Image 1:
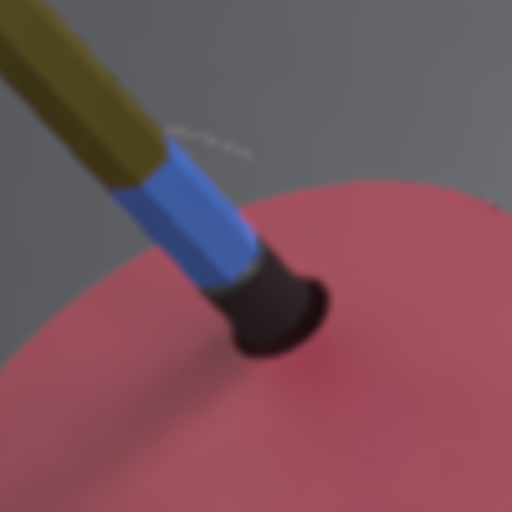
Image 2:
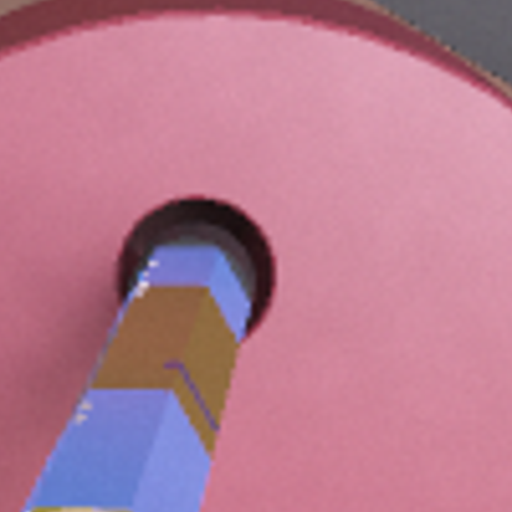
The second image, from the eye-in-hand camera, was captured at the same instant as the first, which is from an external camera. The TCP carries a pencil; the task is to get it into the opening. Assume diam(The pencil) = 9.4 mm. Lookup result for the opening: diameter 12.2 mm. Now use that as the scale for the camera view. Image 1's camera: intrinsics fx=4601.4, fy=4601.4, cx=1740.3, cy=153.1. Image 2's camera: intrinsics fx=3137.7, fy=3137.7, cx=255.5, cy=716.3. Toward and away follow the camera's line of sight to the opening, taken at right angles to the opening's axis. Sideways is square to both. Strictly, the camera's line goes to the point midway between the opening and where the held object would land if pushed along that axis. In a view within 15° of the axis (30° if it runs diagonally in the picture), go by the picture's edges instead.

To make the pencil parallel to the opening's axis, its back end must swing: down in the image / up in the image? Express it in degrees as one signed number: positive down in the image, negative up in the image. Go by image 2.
0

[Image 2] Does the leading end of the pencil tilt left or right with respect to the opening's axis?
Right

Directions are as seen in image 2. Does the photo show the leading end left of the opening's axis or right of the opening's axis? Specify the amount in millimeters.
0.0 mm
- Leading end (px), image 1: (278, 316)
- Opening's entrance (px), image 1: (280, 316)
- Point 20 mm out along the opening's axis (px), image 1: (196, 209)
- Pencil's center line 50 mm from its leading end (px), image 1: (24, 40)
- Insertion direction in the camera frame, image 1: [0.25, 0.64, 0.73]
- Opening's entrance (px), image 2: (196, 276)
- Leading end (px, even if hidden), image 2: (196, 280)
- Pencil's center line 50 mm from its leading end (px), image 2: (152, 400)
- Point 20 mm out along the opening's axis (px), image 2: (204, 319)
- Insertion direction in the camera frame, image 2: [-0.05, -0.29, 0.96]
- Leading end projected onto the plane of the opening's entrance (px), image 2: (196, 279)
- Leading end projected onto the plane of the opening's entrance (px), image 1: (280, 318)
